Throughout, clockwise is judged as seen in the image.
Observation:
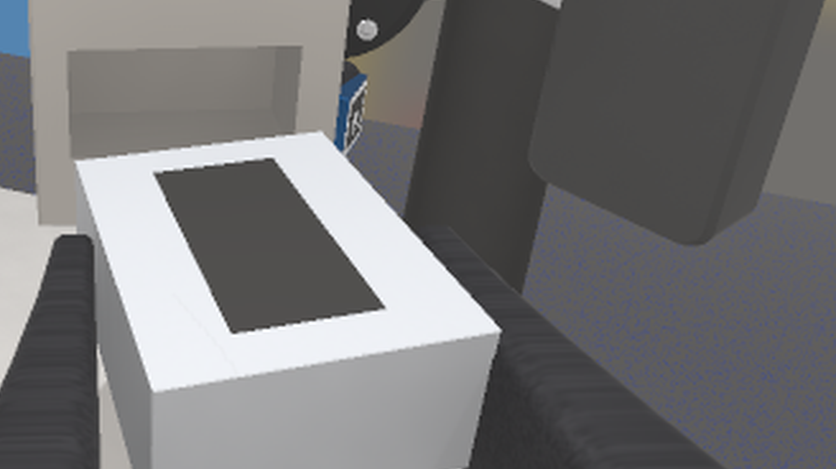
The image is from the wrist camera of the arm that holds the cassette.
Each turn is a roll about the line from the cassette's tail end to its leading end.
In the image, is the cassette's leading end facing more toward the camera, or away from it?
Away
